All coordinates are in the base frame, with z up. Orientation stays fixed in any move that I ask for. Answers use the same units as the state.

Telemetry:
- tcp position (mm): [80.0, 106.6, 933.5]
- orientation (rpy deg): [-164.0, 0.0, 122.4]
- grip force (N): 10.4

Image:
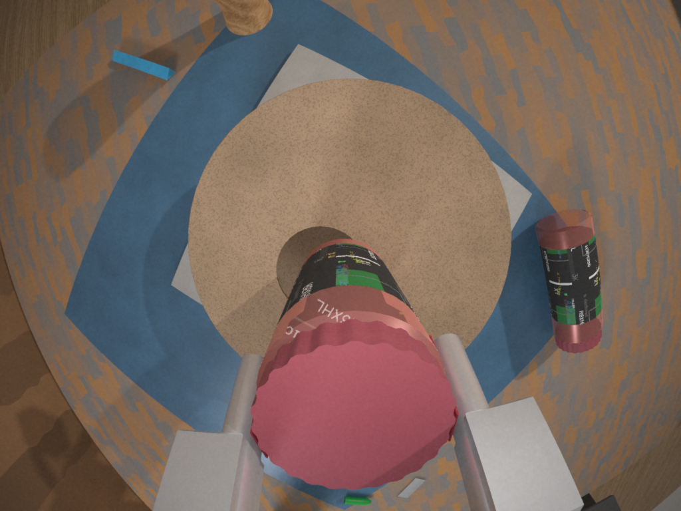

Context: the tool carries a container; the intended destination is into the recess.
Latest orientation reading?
[-164.0, 0.0, 122.4]

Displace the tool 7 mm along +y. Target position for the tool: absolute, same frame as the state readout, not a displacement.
[80.0, 113.6, 933.5]
